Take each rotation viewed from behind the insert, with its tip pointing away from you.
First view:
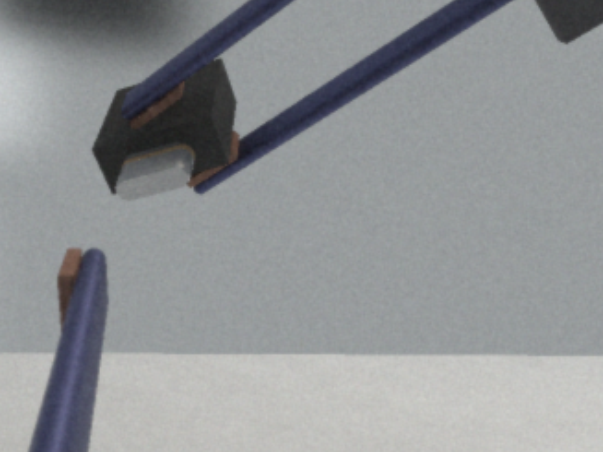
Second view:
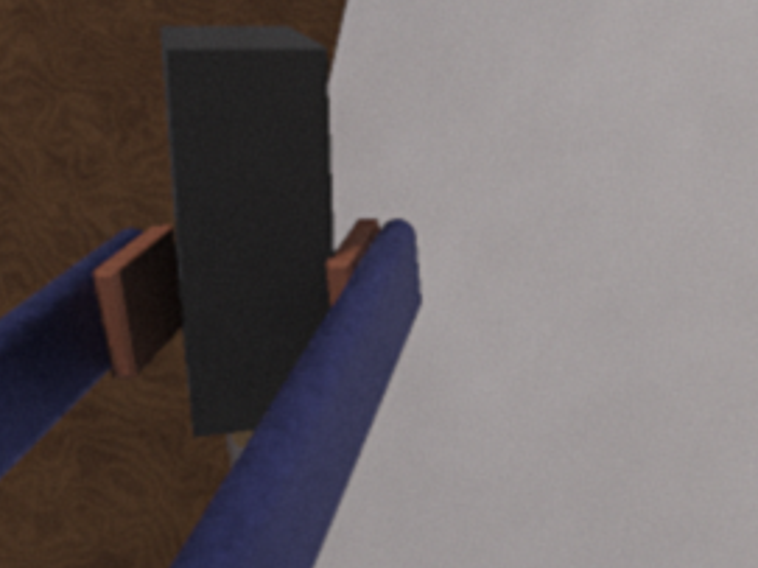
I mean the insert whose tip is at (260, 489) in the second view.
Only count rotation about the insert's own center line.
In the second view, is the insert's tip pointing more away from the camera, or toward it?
Away
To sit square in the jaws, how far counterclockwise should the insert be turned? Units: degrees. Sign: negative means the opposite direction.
-20
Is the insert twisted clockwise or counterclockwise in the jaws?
Counterclockwise
